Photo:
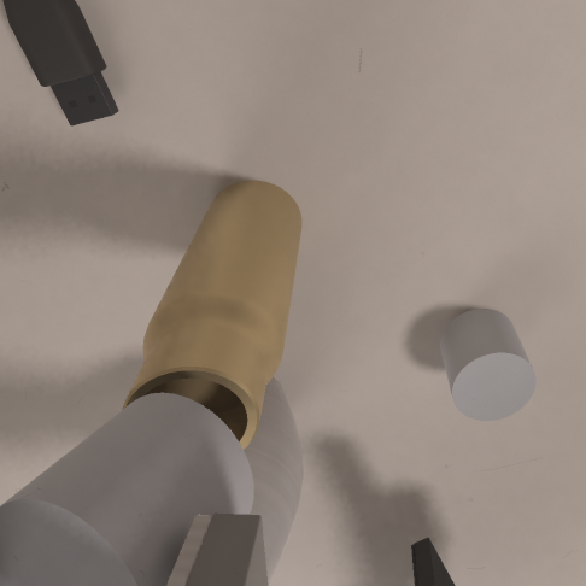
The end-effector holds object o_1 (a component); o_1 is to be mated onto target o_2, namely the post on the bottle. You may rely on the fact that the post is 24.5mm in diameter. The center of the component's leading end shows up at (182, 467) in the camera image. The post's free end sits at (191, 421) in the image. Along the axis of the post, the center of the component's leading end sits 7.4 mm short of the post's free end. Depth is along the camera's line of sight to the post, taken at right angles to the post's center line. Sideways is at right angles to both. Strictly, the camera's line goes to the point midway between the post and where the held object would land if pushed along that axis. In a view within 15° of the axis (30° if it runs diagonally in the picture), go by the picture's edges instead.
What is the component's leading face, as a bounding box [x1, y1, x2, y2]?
[116, 391, 254, 539]
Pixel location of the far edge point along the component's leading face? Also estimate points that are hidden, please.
(164, 525)
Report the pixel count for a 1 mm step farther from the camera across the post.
4.2
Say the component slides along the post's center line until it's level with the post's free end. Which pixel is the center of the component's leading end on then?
(193, 432)
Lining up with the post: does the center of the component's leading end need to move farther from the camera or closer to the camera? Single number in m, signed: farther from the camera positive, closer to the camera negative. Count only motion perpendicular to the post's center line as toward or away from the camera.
-0.0025
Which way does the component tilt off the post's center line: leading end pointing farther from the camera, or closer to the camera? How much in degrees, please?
1° farther
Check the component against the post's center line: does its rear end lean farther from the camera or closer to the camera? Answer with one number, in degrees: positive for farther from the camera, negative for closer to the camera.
-1
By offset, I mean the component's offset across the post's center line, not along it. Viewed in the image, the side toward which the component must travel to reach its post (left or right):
Left
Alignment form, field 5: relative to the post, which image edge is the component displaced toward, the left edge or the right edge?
Right edge
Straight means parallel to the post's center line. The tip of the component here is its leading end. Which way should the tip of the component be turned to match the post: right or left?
Left
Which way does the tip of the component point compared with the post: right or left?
Right
